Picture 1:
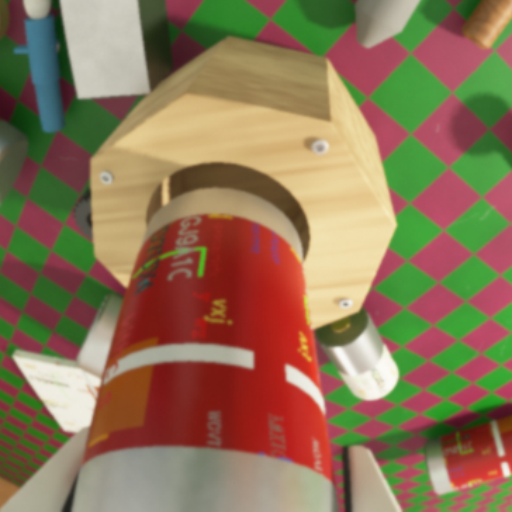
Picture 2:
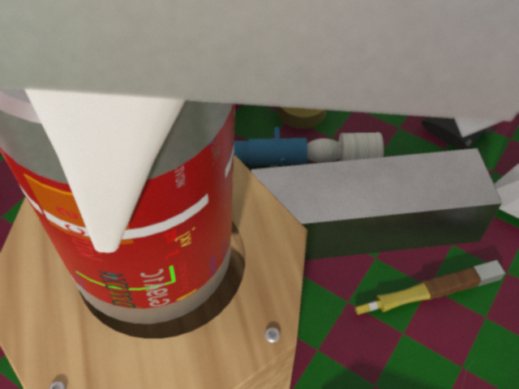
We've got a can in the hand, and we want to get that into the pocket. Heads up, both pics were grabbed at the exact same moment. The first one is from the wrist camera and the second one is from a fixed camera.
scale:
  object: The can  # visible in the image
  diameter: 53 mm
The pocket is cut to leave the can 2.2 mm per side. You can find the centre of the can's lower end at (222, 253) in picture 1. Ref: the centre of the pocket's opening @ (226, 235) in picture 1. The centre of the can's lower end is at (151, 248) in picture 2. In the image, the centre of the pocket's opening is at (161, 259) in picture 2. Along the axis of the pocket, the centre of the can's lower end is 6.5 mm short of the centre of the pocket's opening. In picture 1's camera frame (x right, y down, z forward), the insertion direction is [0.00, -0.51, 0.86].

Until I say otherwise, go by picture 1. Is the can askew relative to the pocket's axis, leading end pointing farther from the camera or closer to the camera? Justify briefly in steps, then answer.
Leading end at (222, 253)
50 mm back along its center line: (212, 375)
If it were straight, that would be at (192, 378)
The difference has a component of 6.3 px closer to the camera
At about 2.07 px/mm, that's 6.3 / 2.07 = 3.0 mm
Its tail end leans asin(3.0 / 50) = 3° that way, so its leading end points farther from the camera
=> Farther

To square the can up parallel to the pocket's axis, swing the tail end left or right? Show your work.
Leading end at (222, 253)
50 mm back along its center line: (212, 375)
If it were straight, that would be at (192, 378)
The difference has a component of 19.0 px right
At about 3.96 px/mm, that's 19.0 / 3.96 = 4.8 mm
Its tail end leans asin(4.8 / 50) = 6° that way, so its leading end points left
=> Left

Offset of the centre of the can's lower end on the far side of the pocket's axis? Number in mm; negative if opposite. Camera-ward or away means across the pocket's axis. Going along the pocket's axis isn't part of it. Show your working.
Picture 1: leading end at (222, 253), pocket at (226, 235)
Picture 2: leading end at (151, 248), pocket at (161, 259)
Let g be the gap along the axis, d the offset away from picture 1's camera, and s the offset to the right in picture 1
s ≈ 0.1 mm
In picture 1 it looks 6.2 mm out along the axis: 0.64 g + 0.77 d = 6.2
In picture 2 it looks -2.3 mm across the axis (right is positive): -0.88 d - 0.47 s = -2.3
Solving: g = 6.6 mm, d = 2.6 mm
=> 2.6
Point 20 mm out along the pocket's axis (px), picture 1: (216, 275)
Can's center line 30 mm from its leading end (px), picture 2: (141, 204)
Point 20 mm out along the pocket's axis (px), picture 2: (154, 227)
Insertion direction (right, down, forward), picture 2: [-0.01, 0.59, 0.81]
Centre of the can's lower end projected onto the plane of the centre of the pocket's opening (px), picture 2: (154, 258)
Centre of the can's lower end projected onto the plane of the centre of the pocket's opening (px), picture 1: (225, 241)
